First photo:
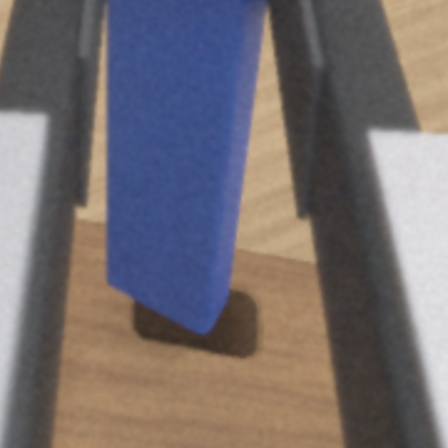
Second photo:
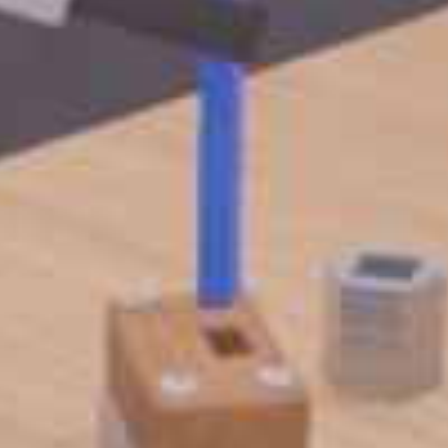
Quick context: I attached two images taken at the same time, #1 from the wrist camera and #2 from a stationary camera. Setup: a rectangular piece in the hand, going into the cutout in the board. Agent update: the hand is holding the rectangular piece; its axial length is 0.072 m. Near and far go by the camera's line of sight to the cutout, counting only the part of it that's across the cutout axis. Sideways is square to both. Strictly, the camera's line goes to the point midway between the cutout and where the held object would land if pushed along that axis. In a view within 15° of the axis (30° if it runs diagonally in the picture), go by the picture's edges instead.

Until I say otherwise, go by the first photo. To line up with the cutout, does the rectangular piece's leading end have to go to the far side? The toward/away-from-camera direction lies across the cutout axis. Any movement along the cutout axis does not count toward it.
yes
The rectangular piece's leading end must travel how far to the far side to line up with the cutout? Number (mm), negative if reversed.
2.7
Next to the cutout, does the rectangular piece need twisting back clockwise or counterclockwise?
counterclockwise
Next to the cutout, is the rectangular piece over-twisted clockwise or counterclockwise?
clockwise
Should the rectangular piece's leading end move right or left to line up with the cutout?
right
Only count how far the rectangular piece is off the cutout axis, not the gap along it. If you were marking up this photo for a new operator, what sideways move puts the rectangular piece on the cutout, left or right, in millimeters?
Right, 4.1 mm
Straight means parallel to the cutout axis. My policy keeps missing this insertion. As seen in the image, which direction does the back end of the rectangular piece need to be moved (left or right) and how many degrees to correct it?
Right, 12 degrees
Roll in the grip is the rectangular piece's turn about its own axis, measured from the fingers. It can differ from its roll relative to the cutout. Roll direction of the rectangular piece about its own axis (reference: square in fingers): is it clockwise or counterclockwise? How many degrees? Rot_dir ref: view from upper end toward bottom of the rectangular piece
clockwise, 27 degrees
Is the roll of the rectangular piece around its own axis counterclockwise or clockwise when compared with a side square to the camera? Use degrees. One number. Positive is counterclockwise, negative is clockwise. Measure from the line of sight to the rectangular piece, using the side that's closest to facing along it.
-25
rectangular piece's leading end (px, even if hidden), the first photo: (166, 288)
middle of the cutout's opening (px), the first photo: (196, 313)
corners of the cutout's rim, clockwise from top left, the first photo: (136, 269), (258, 292), (259, 359), (132, 335)
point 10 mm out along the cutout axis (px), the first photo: (221, 272)
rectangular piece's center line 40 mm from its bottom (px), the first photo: (181, 50)
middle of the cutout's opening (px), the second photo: (228, 341)
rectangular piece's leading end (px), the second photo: (220, 303)
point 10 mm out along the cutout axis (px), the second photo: (229, 292)
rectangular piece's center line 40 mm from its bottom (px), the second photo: (221, 94)
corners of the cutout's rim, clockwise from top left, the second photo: (201, 328), (241, 325), (257, 354), (216, 357)
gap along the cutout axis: 5.9 mm
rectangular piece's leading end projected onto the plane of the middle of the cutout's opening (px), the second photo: (219, 331)
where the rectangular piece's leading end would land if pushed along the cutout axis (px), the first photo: (153, 312)
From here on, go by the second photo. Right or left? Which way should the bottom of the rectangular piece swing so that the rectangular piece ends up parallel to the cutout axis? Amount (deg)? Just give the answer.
left, 1 degree
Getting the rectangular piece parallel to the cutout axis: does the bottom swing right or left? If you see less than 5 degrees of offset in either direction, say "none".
none
